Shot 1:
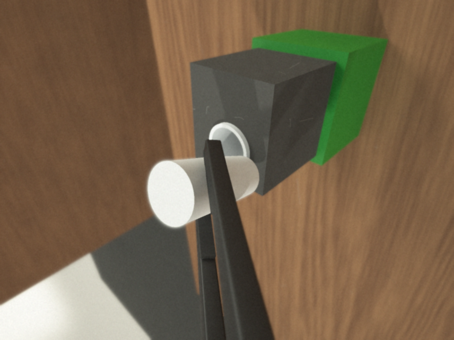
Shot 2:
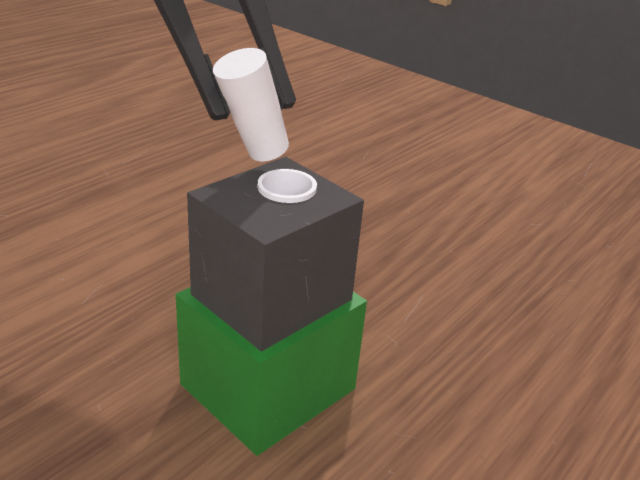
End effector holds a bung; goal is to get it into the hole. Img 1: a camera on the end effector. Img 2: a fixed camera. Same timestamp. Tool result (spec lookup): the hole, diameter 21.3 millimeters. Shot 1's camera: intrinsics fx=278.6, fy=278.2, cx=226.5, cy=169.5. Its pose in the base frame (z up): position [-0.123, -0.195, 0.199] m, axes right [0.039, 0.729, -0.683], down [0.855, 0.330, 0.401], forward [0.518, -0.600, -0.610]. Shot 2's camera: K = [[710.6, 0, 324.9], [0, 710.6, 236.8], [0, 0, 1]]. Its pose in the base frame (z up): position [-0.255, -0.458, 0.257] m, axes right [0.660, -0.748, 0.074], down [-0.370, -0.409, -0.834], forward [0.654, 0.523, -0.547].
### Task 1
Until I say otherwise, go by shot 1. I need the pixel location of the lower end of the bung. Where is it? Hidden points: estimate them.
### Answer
[241, 175]
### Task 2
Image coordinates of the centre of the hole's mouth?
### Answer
[226, 148]
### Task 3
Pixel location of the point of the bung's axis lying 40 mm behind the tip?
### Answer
[174, 192]
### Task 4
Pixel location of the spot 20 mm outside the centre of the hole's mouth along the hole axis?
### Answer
[196, 164]
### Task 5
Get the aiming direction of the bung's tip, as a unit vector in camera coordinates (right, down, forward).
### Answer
[0.59, -0.12, 0.80]
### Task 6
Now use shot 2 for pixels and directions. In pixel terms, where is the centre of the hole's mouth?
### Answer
[287, 182]
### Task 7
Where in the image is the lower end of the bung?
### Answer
[268, 148]
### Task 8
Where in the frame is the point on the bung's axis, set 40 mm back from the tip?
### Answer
[241, 68]
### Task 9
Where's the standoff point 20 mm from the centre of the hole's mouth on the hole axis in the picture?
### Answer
[289, 139]
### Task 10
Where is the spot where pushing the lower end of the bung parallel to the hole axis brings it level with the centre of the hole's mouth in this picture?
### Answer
[268, 165]
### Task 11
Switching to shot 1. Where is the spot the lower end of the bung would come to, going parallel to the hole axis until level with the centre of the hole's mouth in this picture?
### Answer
[253, 168]
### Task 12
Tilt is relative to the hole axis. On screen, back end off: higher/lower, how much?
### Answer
Higher, 11°
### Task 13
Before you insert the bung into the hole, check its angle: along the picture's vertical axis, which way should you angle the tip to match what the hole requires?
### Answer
Up
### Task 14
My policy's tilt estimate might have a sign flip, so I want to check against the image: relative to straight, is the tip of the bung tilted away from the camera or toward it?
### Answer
The tip is tilted away from the camera.
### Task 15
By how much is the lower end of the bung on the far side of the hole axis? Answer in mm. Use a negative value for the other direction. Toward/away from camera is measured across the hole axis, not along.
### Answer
-9.5
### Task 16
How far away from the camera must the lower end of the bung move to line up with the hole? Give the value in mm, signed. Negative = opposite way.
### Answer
9.5
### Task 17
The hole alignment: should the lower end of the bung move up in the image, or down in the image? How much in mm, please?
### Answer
up, 14.4 mm
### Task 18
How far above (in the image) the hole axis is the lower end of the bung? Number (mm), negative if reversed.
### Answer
-14.4
